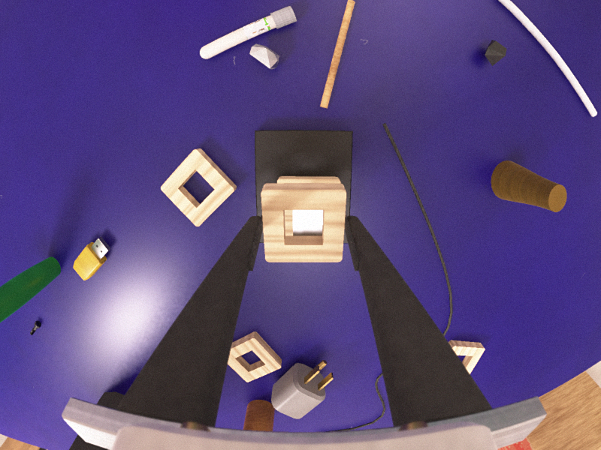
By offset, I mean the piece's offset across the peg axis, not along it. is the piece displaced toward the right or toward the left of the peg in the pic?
toward the left

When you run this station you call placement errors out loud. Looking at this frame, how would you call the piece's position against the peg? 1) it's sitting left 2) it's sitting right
1

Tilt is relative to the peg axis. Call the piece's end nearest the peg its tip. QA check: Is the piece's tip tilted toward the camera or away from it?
The tip is tilted 9° toward the camera.

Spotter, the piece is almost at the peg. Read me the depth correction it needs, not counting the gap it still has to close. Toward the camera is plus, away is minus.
-5 mm

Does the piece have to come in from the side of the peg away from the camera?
No
